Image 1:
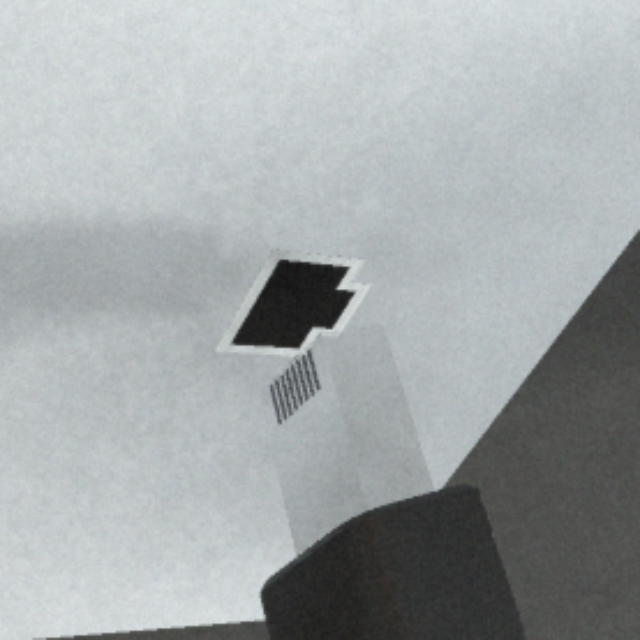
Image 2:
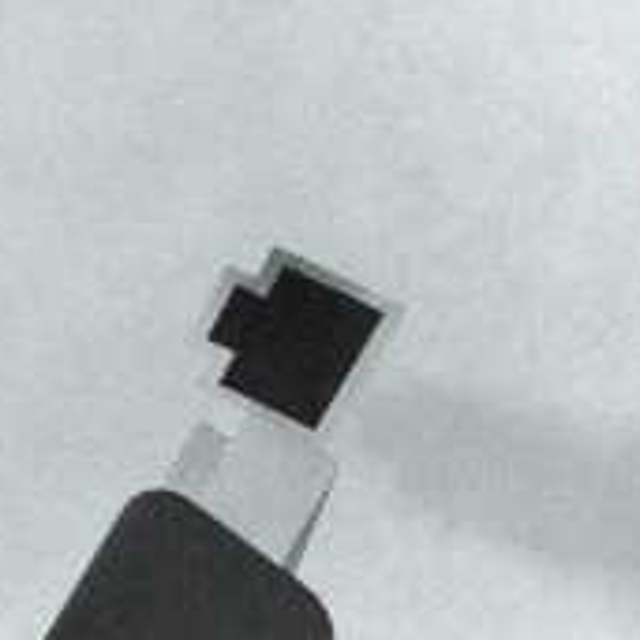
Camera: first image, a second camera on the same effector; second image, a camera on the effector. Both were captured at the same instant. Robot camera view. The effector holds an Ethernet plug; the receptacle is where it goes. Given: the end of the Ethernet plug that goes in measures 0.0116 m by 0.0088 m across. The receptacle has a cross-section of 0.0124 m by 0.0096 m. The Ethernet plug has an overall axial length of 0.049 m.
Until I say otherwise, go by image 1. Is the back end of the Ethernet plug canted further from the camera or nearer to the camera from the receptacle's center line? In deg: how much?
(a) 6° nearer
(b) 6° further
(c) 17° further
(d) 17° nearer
c
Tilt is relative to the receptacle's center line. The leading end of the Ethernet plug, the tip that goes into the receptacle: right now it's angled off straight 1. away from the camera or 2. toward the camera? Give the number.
2
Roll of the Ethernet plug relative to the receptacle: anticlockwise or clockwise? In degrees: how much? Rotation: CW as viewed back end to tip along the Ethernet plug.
Clockwise, 2°
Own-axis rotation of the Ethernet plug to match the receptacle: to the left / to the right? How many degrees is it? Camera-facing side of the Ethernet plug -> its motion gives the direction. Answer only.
Left, 2°
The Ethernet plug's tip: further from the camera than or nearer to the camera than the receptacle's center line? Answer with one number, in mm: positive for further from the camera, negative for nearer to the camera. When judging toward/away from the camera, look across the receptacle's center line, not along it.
-3.6
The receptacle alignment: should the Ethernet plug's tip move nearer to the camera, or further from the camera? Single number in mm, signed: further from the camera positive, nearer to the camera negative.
3.6
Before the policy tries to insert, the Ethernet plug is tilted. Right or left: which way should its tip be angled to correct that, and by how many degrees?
Right, 4 degrees
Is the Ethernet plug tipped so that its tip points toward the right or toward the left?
Its tip points toward the left.
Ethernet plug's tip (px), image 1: (320, 357)
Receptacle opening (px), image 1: (289, 305)
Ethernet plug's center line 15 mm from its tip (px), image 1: (367, 533)
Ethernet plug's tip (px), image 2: (256, 499)
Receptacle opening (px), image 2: (299, 348)
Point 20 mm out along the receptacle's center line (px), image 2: (245, 618)
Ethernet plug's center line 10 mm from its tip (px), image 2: (208, 599)
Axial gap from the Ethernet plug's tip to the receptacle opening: 9.0 mm
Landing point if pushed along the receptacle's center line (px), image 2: (279, 388)
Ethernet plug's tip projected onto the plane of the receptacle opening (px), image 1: (305, 277)
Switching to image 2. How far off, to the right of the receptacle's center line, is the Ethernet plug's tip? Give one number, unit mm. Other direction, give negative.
-0.8
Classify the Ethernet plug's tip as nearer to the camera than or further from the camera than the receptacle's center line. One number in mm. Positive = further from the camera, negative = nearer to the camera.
4.0
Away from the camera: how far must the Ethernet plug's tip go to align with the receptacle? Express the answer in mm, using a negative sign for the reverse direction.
-4.0
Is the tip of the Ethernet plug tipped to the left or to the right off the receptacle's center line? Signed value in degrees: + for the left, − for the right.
-9
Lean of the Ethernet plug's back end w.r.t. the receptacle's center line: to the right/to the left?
Left
